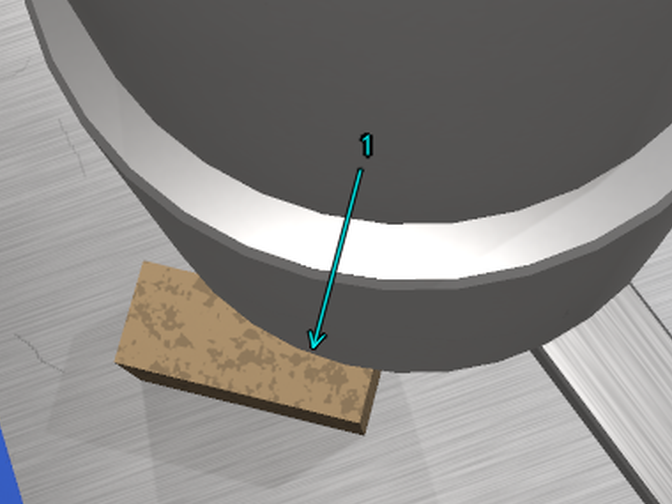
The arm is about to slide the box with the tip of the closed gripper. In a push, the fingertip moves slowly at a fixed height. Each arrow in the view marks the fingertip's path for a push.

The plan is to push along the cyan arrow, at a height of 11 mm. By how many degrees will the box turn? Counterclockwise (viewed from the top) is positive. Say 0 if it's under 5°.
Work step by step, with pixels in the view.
The push goes from (360, 170) to (313, 347).
In the view, it goes mostly down.
The center of mass is at (258, 351).
The push's line passes right of the center of mass.
Pushing down, right of the center of mass, turns it clockwise.
Answer: -29
